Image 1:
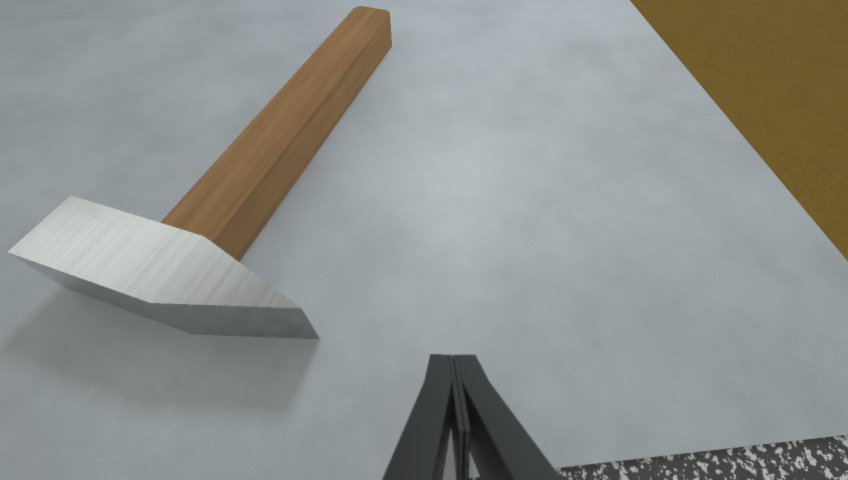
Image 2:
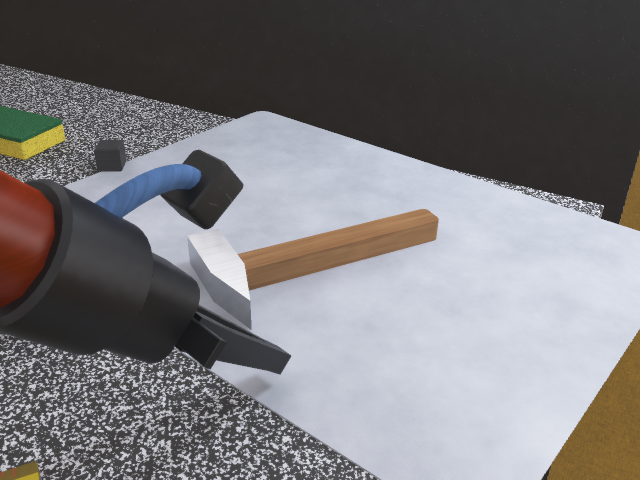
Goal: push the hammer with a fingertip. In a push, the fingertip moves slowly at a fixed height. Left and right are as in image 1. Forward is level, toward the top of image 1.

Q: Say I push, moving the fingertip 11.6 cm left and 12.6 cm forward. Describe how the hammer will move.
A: It slides, and turns counterclockwise by about 50° (seen from above).
